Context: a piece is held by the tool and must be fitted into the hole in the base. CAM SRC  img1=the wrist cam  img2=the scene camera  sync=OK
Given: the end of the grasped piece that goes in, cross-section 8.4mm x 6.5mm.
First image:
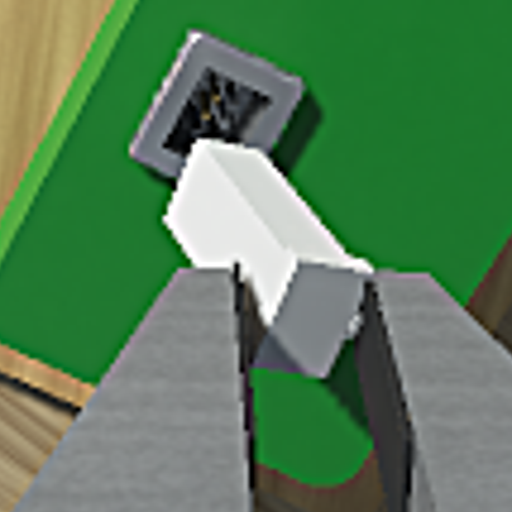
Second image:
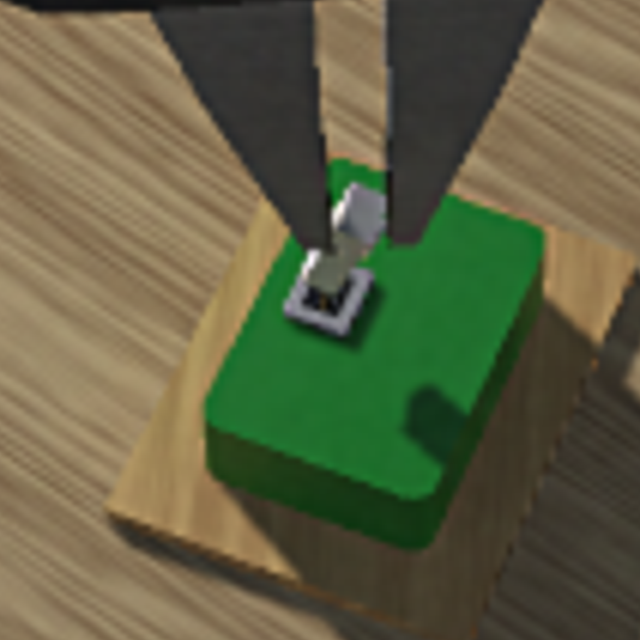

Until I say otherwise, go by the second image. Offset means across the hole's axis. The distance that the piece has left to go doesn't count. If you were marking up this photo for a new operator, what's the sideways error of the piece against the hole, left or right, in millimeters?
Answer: Left, 0.9 mm
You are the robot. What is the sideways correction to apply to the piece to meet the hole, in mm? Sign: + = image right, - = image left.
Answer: +0.9 mm
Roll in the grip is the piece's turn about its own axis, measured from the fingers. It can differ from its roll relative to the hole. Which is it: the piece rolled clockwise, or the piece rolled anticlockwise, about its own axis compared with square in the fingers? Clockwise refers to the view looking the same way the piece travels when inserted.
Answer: Clockwise
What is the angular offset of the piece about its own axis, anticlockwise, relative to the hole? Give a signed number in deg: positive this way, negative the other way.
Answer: 7
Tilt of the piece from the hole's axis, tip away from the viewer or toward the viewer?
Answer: Away
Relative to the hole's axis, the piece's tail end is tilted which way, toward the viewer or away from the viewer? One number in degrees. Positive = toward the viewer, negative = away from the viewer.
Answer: 8
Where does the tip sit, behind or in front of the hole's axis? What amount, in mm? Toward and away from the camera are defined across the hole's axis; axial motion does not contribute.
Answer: In front, 2.1 mm
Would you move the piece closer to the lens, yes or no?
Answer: No
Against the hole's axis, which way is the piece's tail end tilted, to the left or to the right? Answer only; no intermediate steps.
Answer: Right
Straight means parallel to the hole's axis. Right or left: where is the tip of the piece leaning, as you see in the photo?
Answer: left
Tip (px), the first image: (211,183)
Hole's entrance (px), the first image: (217,123)
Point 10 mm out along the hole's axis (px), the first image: (222,159)
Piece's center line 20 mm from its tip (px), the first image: (299,302)
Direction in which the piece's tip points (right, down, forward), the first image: [-0.28, -0.45, 0.85]
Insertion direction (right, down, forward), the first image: [0.03, -0.33, 0.94]
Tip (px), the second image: (323,269)
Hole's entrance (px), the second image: (328,291)
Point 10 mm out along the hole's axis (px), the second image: (328,260)
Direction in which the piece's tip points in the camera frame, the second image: [-0.30, 0.45, 0.84]
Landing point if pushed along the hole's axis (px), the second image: (323,301)
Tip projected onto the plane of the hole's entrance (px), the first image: (206,143)
